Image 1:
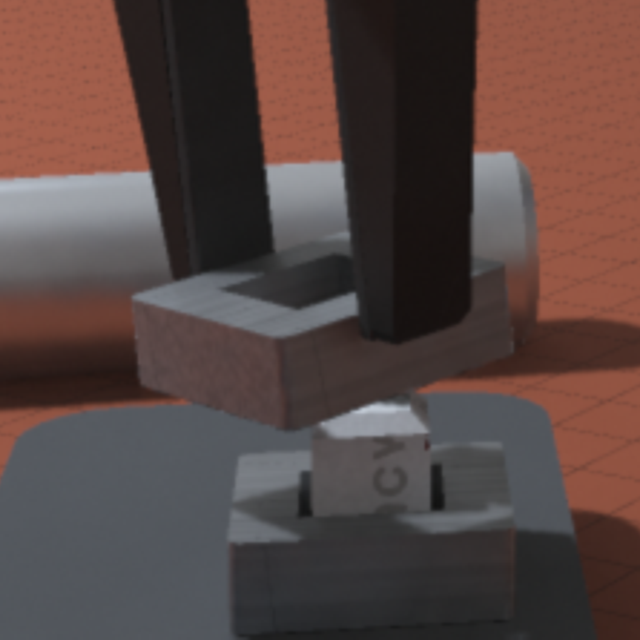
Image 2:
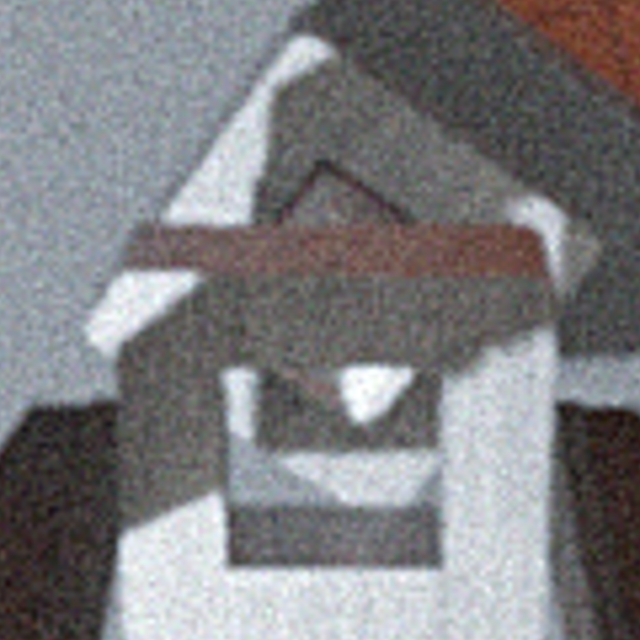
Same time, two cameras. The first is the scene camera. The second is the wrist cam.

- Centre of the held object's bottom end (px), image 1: [326, 370]
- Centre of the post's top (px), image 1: [369, 400]
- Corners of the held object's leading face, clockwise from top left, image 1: [135, 386], [359, 313], [519, 353], [290, 434]
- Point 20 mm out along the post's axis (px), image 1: [366, 195]
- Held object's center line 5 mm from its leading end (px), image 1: [321, 318]
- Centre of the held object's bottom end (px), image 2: [334, 410]
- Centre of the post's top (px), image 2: [350, 332]
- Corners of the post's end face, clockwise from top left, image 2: [337, 255], [431, 318], [363, 406], [269, 345]
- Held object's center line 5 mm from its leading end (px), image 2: [334, 445]
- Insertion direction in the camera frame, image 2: [-0.06, -0.35, 0.93]
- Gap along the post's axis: 3.6 mm
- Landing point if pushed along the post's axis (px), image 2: [332, 390]
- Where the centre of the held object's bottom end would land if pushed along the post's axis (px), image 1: [327, 406]
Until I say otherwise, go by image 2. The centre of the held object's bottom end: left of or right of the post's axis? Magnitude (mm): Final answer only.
Left, 1.7 mm
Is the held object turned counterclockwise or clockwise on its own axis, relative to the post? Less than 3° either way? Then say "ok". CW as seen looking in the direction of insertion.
Counterclockwise
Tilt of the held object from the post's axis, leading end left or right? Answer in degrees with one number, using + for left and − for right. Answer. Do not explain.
-2.9
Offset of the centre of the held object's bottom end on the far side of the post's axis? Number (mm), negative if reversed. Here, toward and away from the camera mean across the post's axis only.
+4.0
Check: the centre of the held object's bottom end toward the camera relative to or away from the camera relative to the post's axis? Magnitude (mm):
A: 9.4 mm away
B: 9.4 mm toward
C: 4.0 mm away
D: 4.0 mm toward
C
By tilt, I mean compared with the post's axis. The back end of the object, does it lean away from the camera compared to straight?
Yes
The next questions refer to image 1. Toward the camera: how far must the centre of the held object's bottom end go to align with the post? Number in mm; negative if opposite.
-1.4
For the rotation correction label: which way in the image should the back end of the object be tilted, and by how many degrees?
Right, 5.0°
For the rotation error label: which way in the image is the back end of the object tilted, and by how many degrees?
Left, 5.0°
